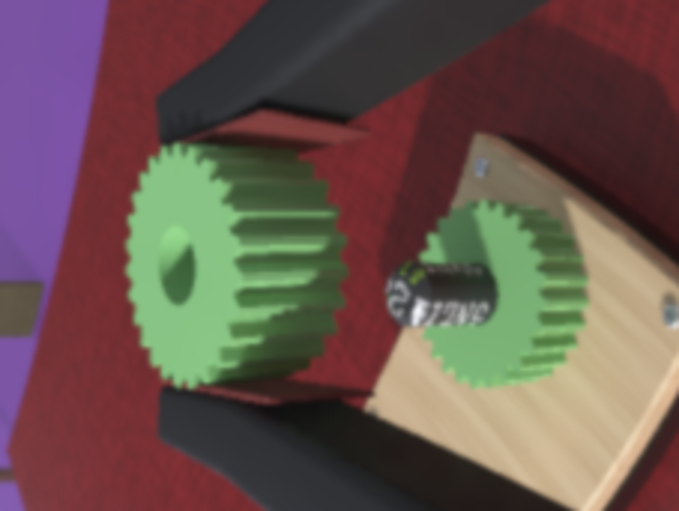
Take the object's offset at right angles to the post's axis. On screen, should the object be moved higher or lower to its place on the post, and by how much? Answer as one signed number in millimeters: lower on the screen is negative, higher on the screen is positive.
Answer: -5.0 mm
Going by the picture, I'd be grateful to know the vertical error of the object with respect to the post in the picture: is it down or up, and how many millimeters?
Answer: Up, 5.0 mm
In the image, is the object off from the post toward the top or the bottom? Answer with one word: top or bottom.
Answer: top
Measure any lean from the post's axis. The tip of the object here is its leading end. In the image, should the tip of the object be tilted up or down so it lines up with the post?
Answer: down
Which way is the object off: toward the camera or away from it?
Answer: Away from the camera, 1.2 mm.
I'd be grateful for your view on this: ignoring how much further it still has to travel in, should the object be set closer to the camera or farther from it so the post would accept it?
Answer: closer
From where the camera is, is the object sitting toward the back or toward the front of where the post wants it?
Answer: back
